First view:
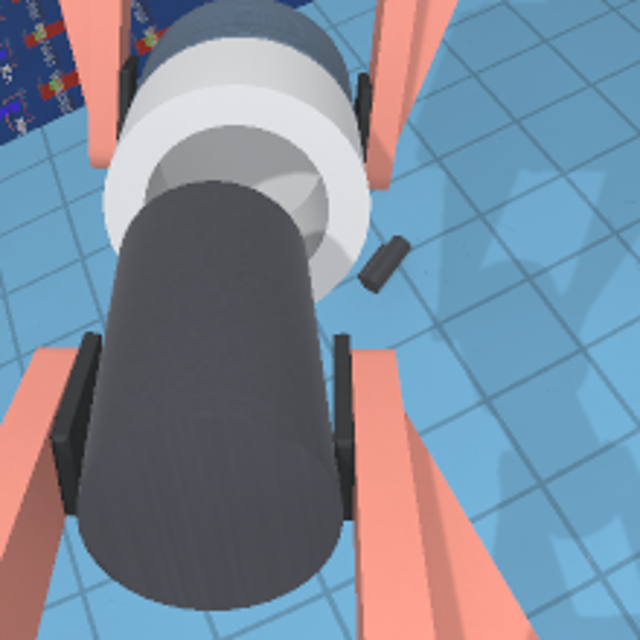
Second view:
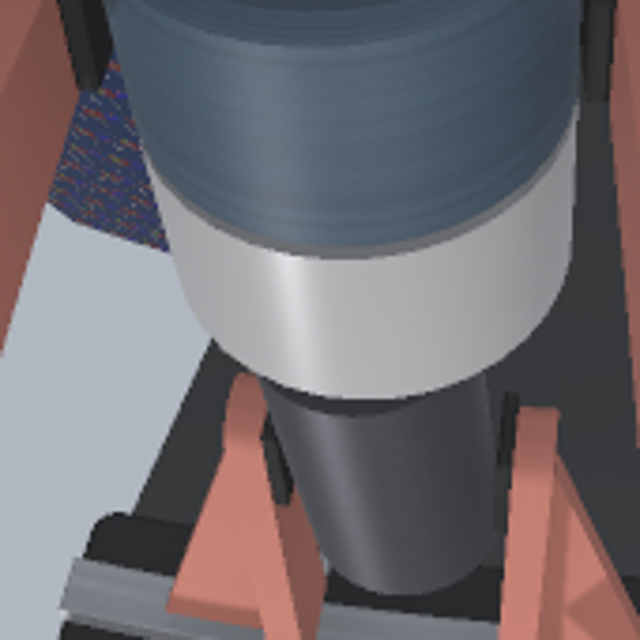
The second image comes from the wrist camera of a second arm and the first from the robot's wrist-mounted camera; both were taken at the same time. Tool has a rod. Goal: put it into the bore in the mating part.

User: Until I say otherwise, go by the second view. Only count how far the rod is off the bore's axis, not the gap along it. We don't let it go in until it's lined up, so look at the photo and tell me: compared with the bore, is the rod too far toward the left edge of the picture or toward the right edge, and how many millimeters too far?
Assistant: Toward the left edge, 2.2 mm
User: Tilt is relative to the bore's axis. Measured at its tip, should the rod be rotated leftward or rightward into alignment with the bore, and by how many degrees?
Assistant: Rightward, 2°
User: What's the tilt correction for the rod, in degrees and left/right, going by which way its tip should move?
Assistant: 2° right
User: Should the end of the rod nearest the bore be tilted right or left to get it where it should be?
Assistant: right
